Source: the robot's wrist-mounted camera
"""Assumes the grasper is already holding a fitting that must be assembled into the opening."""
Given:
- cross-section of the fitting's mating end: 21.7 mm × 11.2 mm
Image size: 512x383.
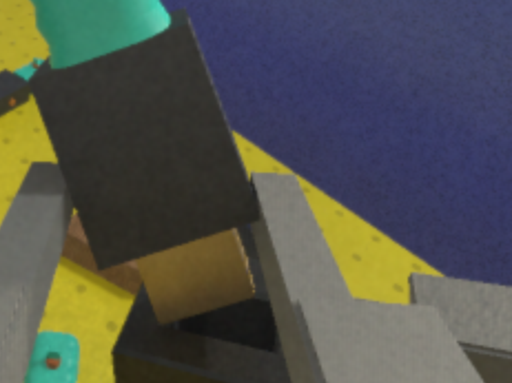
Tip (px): (206,294)
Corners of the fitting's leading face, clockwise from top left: (163,291), (247,265), (254,297), (162,324)
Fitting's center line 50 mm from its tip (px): (127,84)
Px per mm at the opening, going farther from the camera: 3.7
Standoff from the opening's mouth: 3.5 mm
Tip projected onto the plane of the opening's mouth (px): (207,308)
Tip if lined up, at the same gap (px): (221,296)
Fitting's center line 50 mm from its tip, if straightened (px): (189,82)
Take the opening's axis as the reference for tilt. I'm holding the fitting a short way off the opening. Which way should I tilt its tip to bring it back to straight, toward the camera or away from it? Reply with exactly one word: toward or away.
away
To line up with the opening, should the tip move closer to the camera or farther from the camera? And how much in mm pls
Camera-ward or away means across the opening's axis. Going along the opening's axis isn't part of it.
Closer, 0.7 mm
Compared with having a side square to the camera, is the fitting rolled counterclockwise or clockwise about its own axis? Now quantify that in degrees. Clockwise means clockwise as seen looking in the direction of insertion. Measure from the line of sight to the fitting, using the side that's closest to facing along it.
Clockwise, 10°
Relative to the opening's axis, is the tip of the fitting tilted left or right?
Right
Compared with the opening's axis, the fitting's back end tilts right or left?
Left
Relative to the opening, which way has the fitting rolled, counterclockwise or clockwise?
Counterclockwise
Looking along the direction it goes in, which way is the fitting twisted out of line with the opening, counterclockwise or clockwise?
It's twisted 18° counterclockwise out of line.
